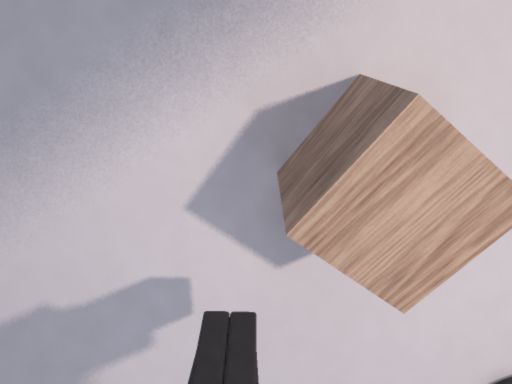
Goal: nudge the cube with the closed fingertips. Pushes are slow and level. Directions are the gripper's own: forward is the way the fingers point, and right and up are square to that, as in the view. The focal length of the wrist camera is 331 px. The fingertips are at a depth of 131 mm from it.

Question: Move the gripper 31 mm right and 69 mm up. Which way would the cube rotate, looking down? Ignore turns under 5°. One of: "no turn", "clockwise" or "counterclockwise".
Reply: clockwise
